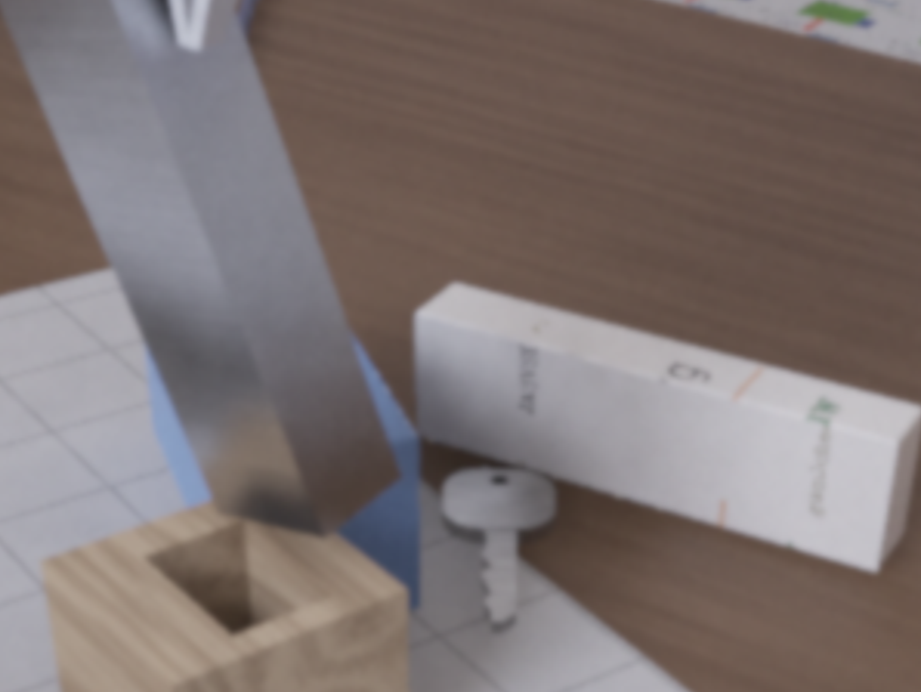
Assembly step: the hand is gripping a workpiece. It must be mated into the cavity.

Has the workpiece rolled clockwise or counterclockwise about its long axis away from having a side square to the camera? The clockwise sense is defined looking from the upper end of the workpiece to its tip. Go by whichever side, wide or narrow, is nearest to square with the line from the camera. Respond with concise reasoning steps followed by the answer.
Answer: Across its tip, its midline runs from (270, 526) to (347, 466)
Square to the camera, that would run from (256, 516) to (362, 476)
So it's rolled about 34° counterclockwise
Answer: counterclockwise
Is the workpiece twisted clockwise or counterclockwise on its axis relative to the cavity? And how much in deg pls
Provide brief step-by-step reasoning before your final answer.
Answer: Across its tip, its midline runs from (270, 526) to (347, 466)
Matched to the cavity, that would run from (263, 524) to (353, 468)
So it's rolled about 12° counterclockwise
Answer: counterclockwise, 12°
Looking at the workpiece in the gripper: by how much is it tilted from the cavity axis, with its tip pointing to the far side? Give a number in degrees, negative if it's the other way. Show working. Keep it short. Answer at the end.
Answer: If it were straight, the workpiece would be seen about 58° from end-on
It's seen about 63° from end-on
Its upper end leans 63 - 58 = 5° to the far side, so its tip points to the near side
Answer: -5
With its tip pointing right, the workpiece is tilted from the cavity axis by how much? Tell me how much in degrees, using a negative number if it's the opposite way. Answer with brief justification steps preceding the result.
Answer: Tip at (309, 496)
50 mm back along its center line: (195, 208)
If it were straight, that would be at (294, 201)
The difference has a component of 99.2 px left
At about 6.93 px/mm, that's 99.2 / 6.93 = 14.3 mm
Its upper end leans asin(14.3 / 50) = 17° that way, so its tip points right
Answer: 17
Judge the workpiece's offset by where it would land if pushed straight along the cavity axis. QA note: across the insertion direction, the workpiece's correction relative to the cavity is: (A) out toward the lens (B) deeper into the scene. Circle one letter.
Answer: A
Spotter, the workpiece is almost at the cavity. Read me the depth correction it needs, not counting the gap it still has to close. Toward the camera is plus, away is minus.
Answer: +7.3 mm
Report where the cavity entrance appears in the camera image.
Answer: (238, 575)
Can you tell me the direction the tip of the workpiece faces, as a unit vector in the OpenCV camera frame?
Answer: [0.25, 0.77, 0.59]
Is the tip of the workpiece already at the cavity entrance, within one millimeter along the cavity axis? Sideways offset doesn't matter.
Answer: no
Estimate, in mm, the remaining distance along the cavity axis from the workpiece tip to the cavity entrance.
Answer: 9.8 mm
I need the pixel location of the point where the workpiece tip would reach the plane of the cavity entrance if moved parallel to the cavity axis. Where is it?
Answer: (311, 547)
